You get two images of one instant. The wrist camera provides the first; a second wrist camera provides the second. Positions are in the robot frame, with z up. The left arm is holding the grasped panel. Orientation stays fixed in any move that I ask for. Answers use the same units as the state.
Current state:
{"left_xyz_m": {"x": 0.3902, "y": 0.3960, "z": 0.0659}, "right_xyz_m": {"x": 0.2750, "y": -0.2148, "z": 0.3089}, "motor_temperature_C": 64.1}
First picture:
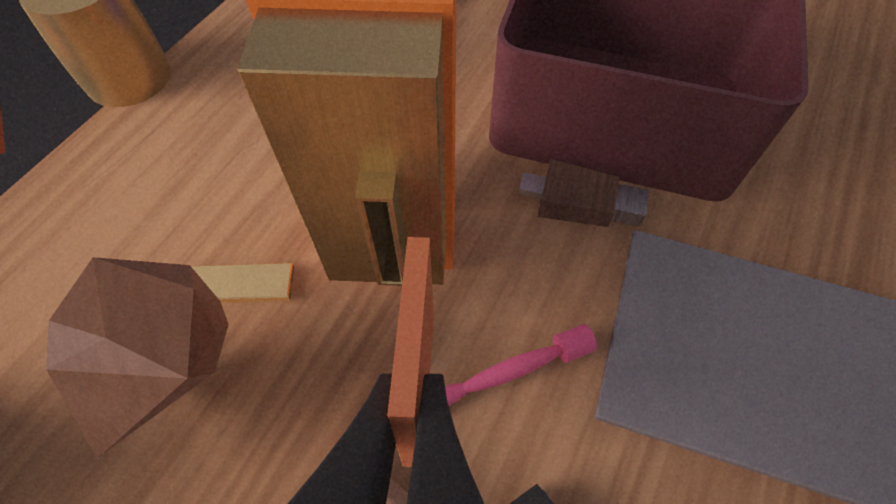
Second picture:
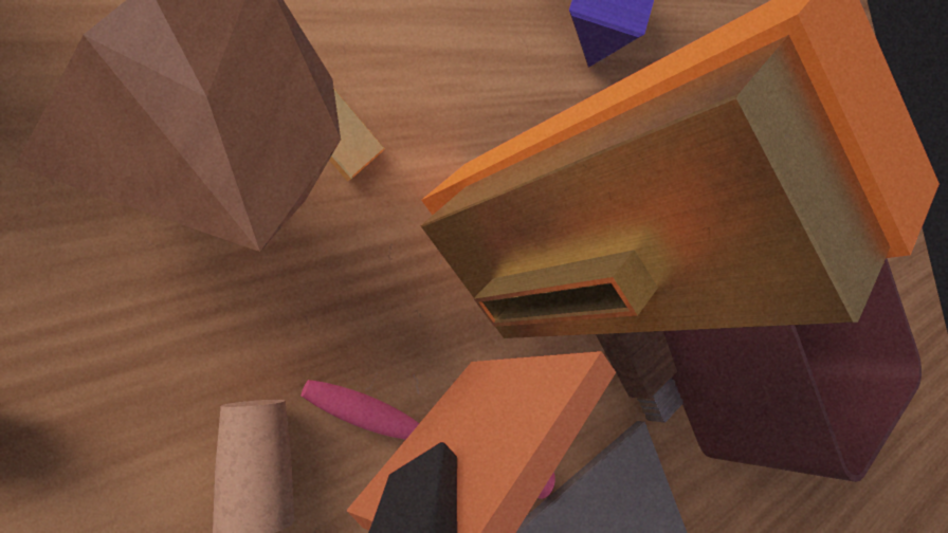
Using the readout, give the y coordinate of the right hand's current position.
-0.2148
